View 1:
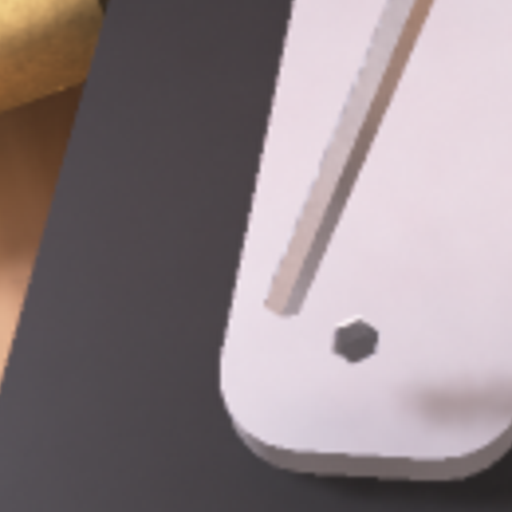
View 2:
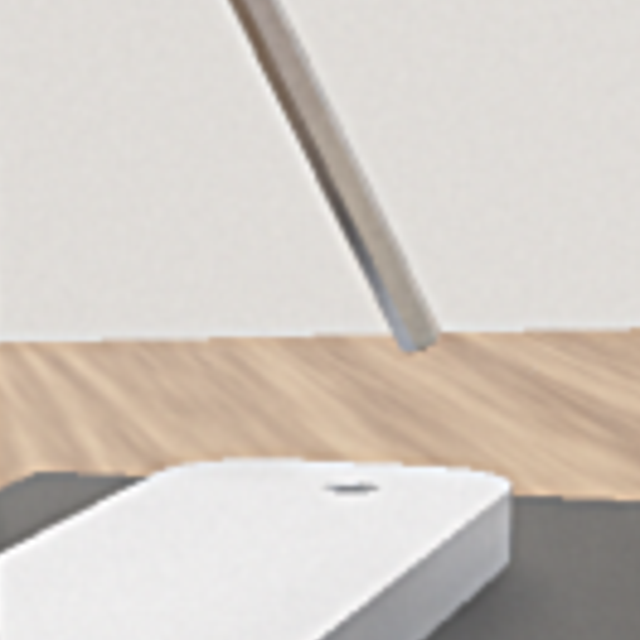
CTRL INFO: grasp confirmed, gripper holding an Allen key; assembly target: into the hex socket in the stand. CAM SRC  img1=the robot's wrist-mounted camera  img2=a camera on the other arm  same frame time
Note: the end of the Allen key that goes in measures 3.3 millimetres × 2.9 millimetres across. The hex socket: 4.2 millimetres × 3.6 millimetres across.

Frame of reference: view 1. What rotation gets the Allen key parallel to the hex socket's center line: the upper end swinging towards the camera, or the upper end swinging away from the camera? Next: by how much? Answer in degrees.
13 deg towards
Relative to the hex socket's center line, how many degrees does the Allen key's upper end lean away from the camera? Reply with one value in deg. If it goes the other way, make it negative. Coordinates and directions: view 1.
13
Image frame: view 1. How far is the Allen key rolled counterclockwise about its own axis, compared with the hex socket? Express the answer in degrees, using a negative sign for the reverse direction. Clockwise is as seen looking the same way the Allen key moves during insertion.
1
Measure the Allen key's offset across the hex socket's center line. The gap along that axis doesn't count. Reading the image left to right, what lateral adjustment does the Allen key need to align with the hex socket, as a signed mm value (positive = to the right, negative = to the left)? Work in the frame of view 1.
+5.2 mm
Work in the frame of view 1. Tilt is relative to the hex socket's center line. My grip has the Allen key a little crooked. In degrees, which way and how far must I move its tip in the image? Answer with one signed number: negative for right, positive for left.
-26°
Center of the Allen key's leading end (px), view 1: [281, 304]
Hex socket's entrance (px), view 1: [356, 339]
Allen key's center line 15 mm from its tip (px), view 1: [337, 172]
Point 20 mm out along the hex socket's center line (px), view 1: [333, 234]
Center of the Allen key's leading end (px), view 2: [422, 343]
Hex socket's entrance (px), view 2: [350, 487]
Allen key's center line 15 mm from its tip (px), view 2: [335, 166]
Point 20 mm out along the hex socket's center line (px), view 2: [350, 214]
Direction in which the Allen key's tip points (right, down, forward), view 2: [0.38, 0.81, 0.44]
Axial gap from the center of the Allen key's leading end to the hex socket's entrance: 10.6 mm
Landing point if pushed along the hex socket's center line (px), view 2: [421, 486]
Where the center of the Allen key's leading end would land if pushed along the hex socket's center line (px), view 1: [297, 356]
